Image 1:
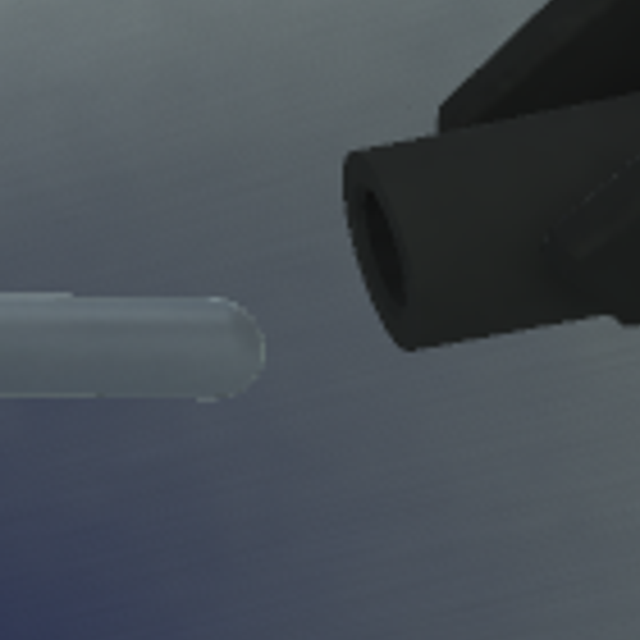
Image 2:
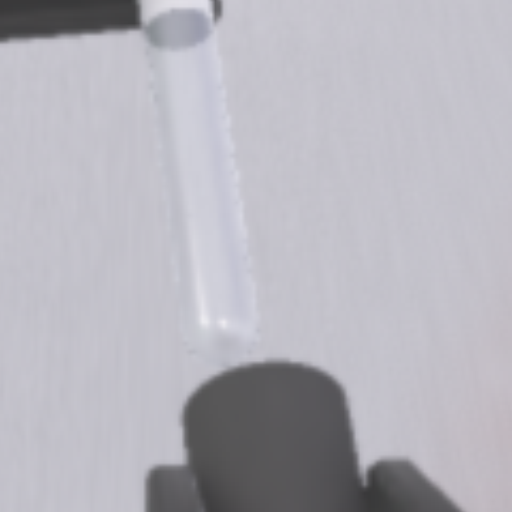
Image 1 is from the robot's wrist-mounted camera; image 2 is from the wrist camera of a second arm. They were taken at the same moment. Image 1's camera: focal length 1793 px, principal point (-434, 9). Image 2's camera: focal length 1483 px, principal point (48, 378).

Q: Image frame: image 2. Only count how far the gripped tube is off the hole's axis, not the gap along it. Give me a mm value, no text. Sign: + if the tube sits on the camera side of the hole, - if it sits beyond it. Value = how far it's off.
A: -4.9

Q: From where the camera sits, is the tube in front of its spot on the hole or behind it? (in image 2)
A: behind

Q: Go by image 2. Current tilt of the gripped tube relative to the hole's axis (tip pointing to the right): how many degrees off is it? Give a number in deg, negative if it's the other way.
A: 0.7

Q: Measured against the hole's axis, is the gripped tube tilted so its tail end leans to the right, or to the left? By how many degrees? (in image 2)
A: 0.7 degrees left

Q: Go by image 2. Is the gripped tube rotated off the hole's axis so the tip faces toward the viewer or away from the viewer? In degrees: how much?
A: 16.4 degrees away
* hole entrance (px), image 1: (379, 250)
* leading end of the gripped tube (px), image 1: (260, 348)
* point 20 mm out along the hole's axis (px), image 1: (130, 299)
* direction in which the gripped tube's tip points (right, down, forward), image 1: [1.00, 0.01, 0.01]
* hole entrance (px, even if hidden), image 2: (264, 413)
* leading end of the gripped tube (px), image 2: (225, 363)
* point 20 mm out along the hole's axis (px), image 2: (243, 265)
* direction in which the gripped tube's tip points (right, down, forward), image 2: [0.08, 0.92, -0.38]
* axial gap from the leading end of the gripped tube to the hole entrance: 10.8 mm
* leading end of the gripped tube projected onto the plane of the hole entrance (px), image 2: (235, 445)
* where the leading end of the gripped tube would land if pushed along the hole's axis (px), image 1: (396, 322)

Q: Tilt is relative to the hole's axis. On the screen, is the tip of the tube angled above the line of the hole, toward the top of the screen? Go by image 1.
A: No

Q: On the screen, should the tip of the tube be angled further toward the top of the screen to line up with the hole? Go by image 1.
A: Yes
